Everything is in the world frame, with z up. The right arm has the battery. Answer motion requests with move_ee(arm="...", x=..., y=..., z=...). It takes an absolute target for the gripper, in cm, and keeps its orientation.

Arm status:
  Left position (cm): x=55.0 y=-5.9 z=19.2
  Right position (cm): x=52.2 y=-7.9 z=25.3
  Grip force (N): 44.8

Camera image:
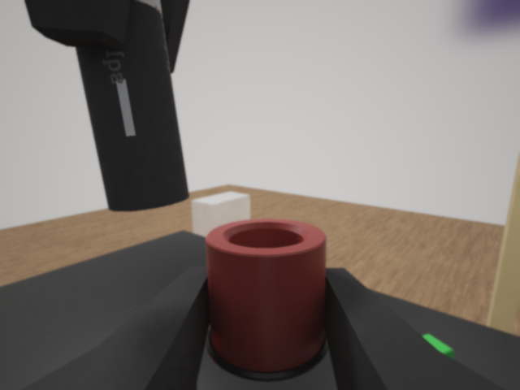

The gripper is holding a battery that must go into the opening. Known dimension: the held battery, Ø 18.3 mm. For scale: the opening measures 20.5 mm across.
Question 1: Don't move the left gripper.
move_ee(arm="left", x=55.0, y=-5.9, z=19.2)
